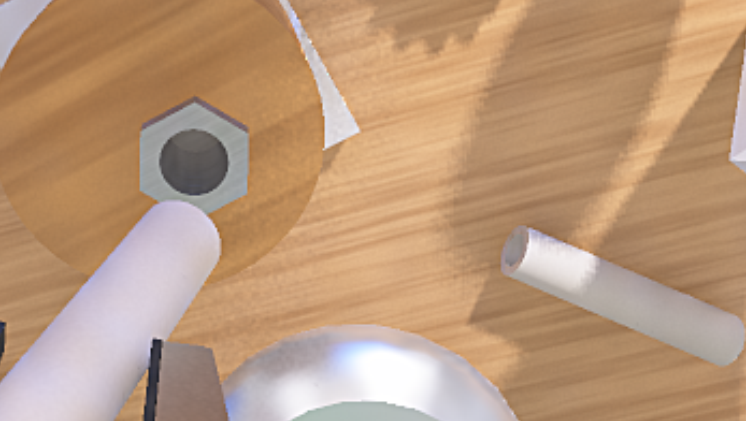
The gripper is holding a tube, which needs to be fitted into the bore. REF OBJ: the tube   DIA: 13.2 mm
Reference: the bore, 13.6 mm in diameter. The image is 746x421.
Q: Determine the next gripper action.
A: Swing the tube's tail end 18 degrees to the right and 7 degrees toward the viewer, pivoting on its tip. Shift the tube 1.7 mm to the right and 2.1 mm away from the viewer. Then guide it straight in.
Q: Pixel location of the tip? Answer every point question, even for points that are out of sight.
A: [180, 239]
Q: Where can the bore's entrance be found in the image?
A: [193, 162]
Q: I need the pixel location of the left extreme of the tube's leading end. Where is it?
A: [140, 230]
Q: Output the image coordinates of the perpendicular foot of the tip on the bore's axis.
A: [190, 253]
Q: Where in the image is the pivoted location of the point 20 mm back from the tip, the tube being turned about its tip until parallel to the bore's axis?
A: [176, 299]
